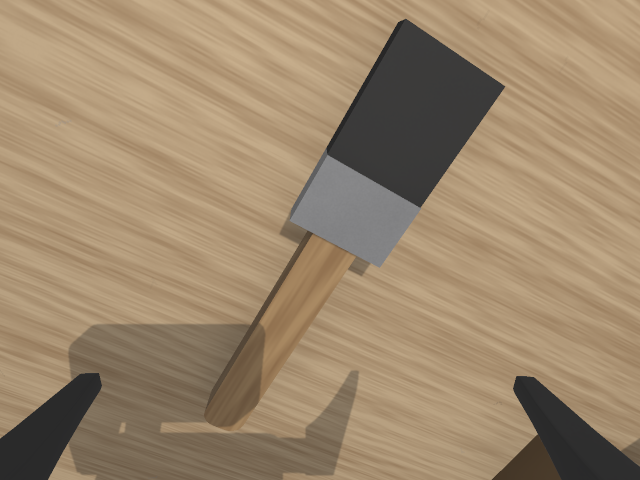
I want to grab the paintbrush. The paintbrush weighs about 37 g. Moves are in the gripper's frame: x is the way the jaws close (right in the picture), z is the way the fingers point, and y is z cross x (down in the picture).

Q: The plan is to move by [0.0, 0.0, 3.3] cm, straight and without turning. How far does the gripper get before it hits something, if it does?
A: All the way

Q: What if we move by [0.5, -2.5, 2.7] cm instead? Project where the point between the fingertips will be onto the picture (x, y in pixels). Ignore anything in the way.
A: [330, 228]

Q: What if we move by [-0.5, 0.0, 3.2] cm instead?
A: [292, 301]
